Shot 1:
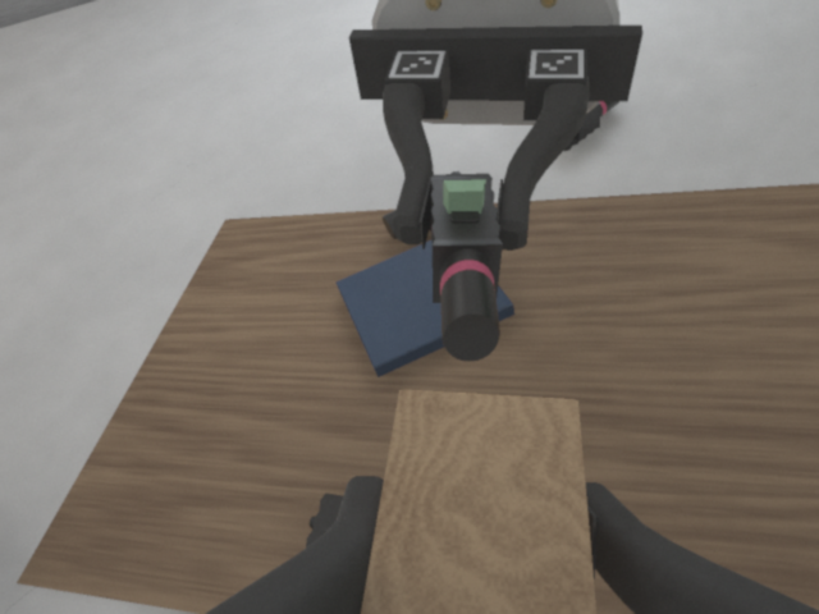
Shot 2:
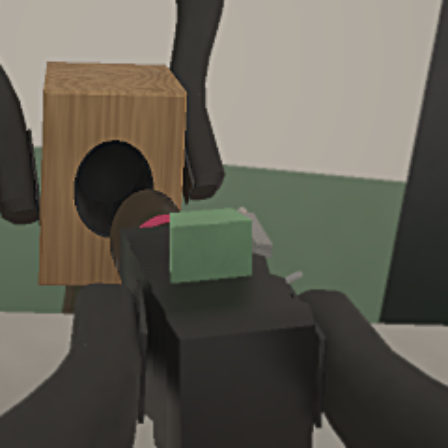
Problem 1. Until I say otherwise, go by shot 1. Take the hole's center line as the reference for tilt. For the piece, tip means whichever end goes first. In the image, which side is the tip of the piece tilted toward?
Right
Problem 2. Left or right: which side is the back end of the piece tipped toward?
Left
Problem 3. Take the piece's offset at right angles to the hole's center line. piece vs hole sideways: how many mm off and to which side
4 mm, left
